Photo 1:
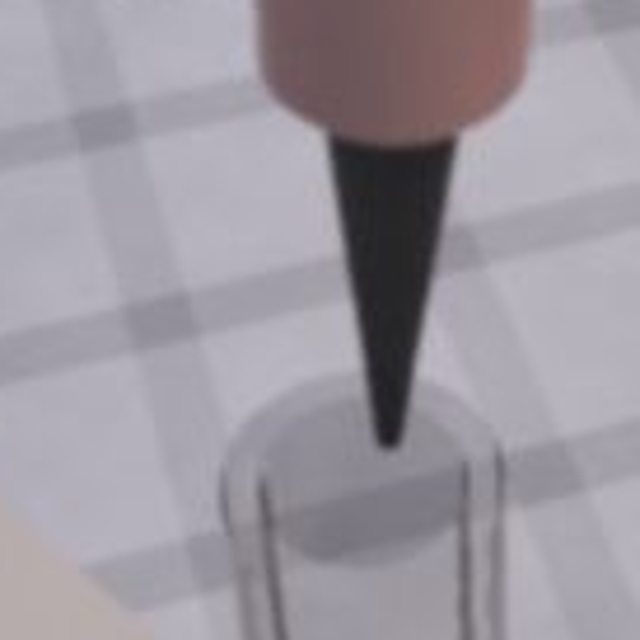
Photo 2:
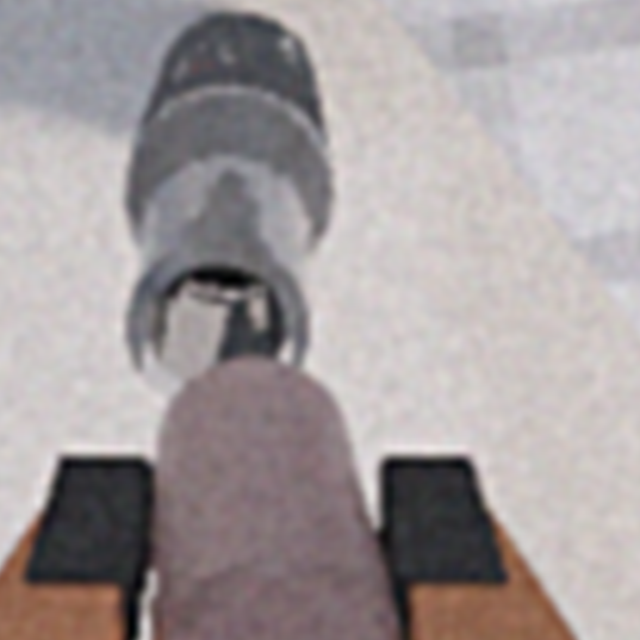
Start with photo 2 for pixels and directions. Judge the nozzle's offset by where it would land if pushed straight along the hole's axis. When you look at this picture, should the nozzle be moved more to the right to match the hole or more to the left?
left
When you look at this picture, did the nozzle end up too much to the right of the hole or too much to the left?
right
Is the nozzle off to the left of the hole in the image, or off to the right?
It's off to the right.
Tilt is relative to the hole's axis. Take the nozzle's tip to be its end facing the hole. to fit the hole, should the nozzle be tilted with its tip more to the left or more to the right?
right
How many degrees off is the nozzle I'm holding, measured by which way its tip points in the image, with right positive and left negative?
-3.0°
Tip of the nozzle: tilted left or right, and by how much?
Left by 3.0°
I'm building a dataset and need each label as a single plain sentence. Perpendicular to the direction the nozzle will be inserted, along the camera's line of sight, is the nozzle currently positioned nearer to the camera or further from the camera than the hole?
It is positioned nearer to the camera.
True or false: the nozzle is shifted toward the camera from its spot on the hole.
True
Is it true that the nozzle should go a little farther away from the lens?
Yes
